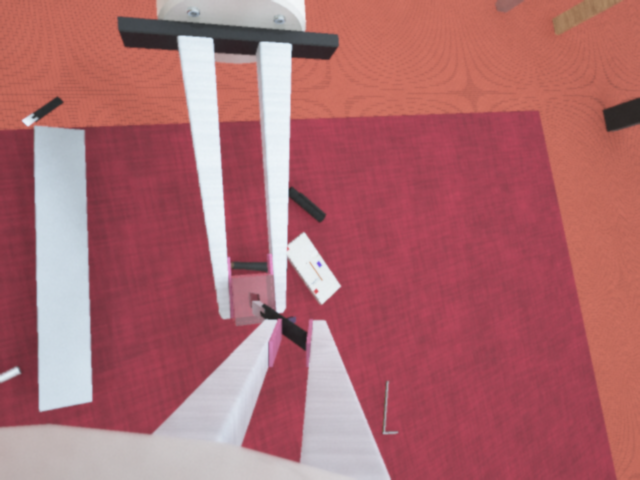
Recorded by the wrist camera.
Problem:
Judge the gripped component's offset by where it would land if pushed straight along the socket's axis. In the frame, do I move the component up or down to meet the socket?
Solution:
up

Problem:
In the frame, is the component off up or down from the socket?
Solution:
down

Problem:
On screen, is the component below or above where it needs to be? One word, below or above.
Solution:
below

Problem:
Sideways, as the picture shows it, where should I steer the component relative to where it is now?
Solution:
Further right

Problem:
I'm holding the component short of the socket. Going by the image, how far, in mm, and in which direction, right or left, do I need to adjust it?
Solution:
1.2 mm, right

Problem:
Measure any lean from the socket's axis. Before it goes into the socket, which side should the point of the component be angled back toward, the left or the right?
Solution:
It should be angled back toward the right.

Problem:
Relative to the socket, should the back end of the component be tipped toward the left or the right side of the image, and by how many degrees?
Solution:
Toward the left side, 21 degrees

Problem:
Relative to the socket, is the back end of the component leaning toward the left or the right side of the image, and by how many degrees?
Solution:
Toward the right side, 21 degrees

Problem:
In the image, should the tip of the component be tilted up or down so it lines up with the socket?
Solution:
down
